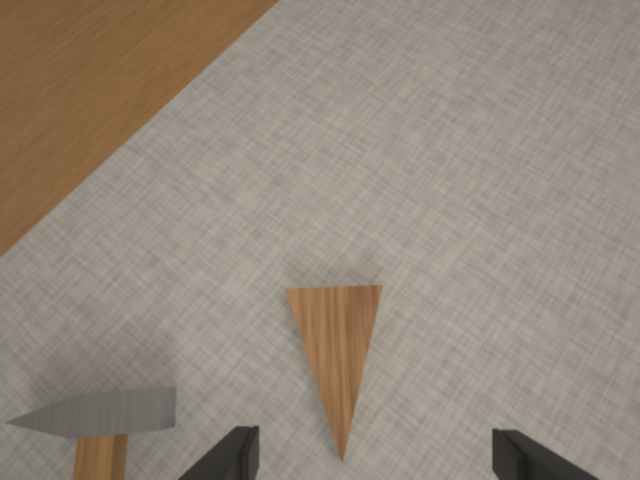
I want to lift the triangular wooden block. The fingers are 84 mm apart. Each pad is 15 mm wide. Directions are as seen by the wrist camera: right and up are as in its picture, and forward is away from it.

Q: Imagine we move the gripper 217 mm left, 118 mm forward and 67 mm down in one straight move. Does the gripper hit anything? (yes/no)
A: no

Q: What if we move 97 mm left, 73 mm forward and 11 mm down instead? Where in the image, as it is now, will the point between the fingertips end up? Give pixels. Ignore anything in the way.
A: [178, 396]

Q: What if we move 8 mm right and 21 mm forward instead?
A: [386, 421]

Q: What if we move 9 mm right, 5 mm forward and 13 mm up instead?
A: [397, 404]

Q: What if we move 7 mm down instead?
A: [374, 466]

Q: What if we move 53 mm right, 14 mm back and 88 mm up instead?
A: [542, 200]

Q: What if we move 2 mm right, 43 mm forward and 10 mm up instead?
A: [367, 379]

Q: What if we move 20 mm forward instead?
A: [368, 422]

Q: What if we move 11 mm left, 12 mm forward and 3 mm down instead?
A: [342, 438]
